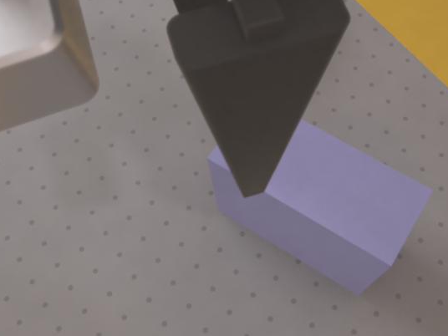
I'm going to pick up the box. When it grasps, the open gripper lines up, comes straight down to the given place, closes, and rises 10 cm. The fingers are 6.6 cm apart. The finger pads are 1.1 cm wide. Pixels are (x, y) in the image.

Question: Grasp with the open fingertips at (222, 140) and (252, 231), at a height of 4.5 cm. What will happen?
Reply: It slips out of the fingers as they lift.
